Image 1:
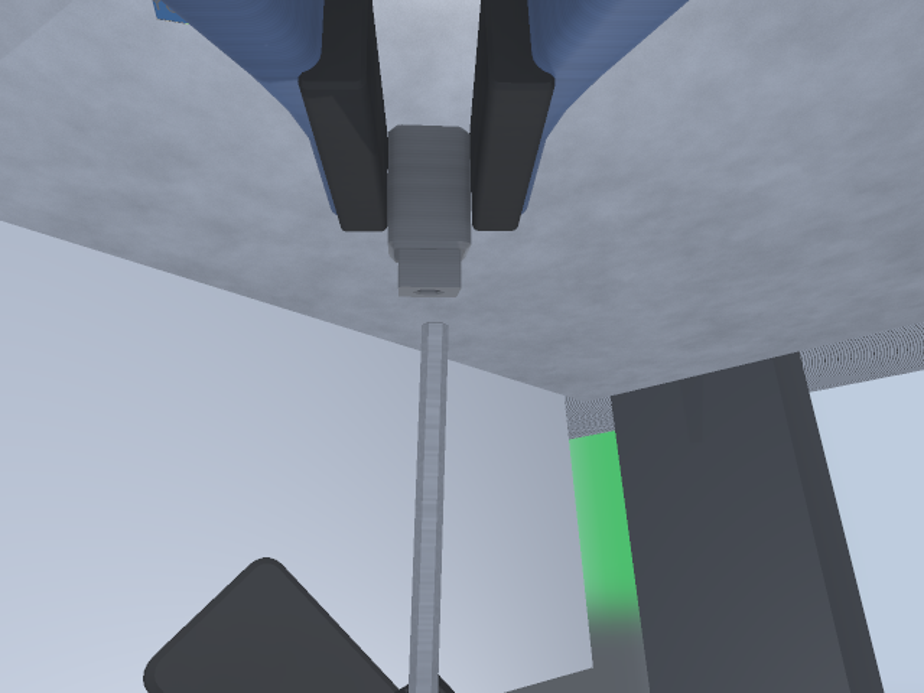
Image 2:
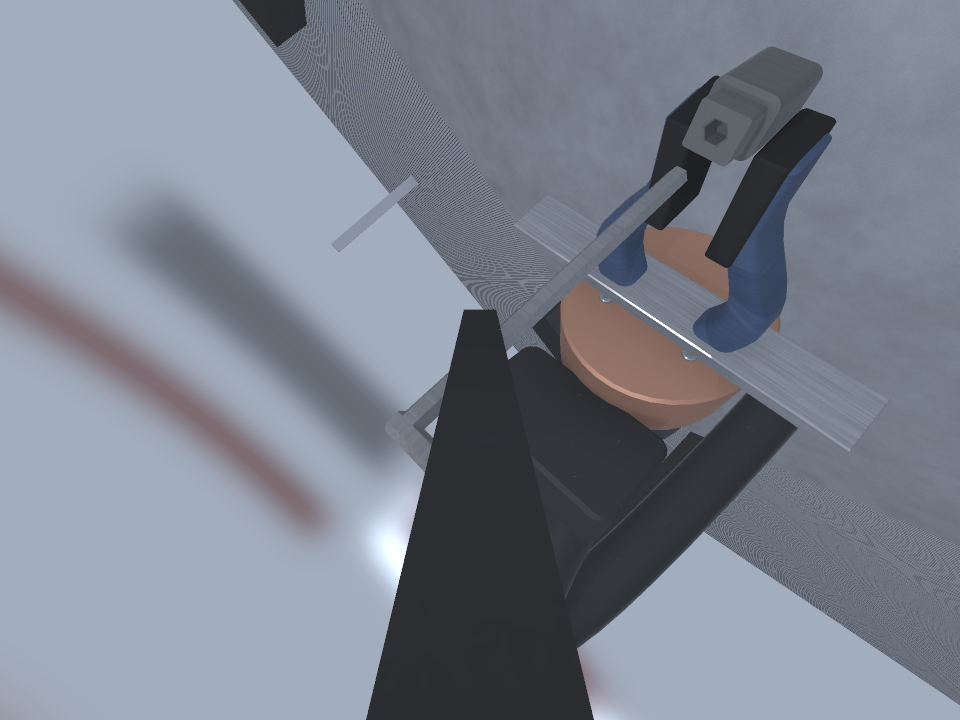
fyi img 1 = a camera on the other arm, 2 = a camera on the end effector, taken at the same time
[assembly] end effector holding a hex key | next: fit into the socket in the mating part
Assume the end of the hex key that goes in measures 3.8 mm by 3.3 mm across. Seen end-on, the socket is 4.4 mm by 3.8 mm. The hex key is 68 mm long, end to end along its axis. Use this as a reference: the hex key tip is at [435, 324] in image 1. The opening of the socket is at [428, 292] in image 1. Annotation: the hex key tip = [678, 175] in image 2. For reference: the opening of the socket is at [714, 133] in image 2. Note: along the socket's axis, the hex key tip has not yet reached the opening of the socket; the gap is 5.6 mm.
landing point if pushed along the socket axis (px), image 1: [435, 285]
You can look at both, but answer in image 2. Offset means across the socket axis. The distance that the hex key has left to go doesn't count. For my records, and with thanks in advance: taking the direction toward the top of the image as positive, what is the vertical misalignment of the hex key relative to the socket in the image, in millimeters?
-2.2 mm
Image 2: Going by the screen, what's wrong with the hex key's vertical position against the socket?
It's low
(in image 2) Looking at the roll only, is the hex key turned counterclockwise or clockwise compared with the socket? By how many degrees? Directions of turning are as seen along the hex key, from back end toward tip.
counterclockwise, 1 deg
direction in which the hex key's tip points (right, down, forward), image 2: [0.70, -0.65, 0.31]
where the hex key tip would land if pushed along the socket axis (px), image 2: [695, 163]
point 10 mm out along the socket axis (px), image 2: [683, 156]
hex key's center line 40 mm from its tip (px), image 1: [425, 625]
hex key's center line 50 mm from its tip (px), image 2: [490, 350]
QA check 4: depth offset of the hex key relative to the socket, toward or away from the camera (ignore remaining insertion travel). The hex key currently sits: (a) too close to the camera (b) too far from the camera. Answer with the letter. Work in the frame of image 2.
b
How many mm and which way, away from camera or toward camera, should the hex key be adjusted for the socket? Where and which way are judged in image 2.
5.5 mm toward the camera.
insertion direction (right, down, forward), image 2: [0.73, -0.58, 0.37]
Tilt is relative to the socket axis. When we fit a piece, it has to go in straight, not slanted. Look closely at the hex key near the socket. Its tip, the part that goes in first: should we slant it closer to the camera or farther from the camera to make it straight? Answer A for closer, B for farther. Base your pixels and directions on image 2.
B
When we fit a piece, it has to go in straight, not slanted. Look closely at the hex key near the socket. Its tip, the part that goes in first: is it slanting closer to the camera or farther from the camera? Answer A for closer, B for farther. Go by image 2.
A
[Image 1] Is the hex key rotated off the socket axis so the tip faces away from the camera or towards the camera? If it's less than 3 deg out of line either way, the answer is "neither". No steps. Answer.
away
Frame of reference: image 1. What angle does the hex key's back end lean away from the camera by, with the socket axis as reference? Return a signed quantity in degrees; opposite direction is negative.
-5
